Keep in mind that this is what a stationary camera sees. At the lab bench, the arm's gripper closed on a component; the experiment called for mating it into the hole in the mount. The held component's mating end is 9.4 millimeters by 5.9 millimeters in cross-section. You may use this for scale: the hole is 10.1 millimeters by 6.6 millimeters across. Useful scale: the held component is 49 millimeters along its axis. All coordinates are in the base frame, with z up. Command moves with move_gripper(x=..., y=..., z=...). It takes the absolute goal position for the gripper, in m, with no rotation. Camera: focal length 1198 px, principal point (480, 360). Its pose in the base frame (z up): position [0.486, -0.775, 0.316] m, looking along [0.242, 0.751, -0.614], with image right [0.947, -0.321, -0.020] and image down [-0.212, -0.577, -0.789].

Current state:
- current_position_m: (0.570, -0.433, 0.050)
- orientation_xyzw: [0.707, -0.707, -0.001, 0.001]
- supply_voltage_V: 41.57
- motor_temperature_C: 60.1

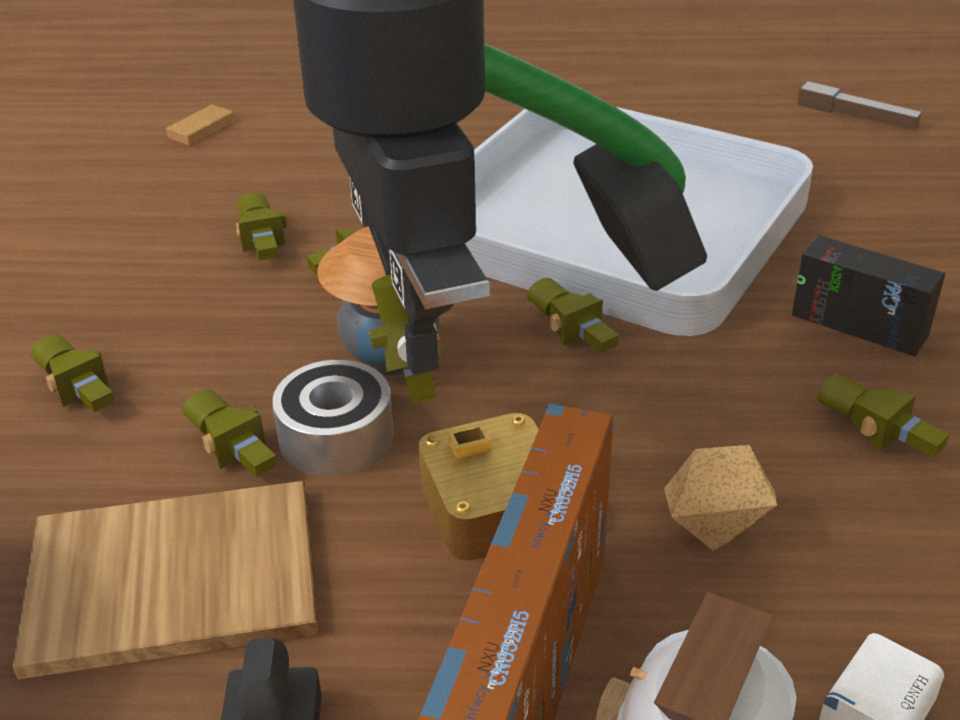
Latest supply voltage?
41.57 V
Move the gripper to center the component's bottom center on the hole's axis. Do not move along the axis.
move_gripper(x=0.580, y=-0.457, z=0.050)
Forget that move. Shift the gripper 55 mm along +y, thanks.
move_gripper(x=0.570, y=-0.378, z=0.050)
